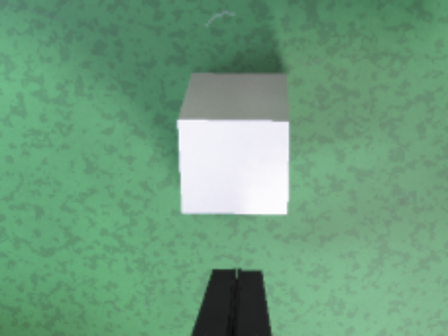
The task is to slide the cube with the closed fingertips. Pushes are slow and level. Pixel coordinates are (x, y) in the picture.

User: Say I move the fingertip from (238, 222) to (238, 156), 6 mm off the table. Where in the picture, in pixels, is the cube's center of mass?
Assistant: (236, 140)

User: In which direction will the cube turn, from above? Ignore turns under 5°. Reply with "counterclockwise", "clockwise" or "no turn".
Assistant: no turn
